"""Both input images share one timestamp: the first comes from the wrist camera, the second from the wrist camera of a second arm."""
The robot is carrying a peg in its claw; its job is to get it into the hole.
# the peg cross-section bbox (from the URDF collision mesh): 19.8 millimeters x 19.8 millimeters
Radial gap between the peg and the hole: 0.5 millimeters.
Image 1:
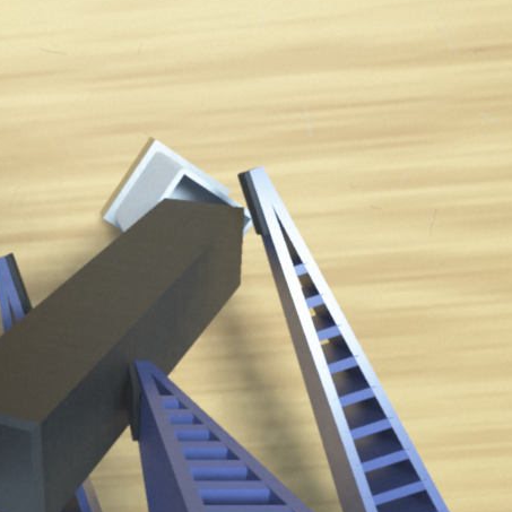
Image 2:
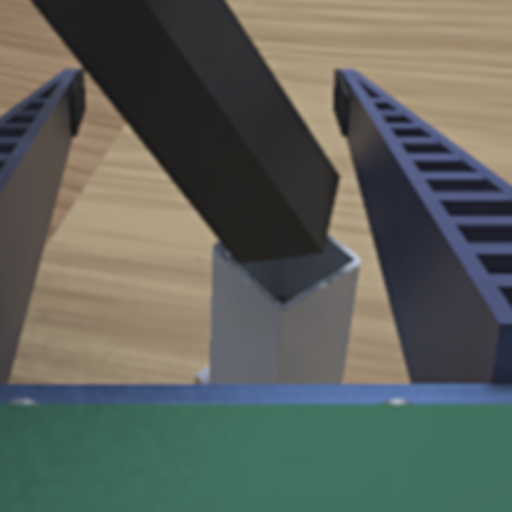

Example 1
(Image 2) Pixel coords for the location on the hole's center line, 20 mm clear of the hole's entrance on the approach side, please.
(292, 178)
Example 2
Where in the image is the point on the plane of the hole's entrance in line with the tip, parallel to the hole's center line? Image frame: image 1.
(197, 233)
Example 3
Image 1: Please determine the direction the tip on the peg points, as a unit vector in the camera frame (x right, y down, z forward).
[0.46, -0.42, 0.78]
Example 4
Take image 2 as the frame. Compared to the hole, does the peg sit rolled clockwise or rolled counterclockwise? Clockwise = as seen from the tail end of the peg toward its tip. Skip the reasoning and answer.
Counterclockwise
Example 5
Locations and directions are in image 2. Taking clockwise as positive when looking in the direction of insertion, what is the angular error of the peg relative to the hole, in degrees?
-33°
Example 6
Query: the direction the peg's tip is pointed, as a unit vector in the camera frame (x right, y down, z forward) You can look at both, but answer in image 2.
[0.51, 0.74, 0.43]
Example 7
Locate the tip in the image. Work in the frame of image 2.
(292, 223)
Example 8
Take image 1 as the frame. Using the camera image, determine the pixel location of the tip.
(204, 239)
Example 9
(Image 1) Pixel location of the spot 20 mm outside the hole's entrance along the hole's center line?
(209, 246)
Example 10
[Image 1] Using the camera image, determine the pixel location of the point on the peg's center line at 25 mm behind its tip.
(166, 278)
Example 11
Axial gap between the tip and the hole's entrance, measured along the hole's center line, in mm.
8.8 mm
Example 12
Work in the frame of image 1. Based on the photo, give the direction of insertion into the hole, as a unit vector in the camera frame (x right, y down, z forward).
[-0.04, -0.29, 0.96]
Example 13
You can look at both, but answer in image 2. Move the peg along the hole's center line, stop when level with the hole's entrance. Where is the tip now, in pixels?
(289, 255)
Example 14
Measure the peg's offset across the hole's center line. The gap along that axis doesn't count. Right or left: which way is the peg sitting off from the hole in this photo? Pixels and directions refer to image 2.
right
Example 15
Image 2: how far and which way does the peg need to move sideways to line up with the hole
0.8 mm left
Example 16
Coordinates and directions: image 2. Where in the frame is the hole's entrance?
(286, 252)
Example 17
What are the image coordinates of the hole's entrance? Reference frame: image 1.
(193, 230)
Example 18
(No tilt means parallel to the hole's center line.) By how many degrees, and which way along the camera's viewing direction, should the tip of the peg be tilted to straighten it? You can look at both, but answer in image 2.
5° toward the camera
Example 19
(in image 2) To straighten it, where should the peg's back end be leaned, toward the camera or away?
It should be leaned away from the camera.
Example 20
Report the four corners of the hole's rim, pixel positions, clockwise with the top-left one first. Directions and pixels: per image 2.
(217, 244), (289, 206), (355, 259), (282, 305)
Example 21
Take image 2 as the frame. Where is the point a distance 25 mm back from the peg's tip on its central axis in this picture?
(232, 139)
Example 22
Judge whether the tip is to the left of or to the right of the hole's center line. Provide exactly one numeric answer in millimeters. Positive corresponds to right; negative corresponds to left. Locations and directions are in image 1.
0.9
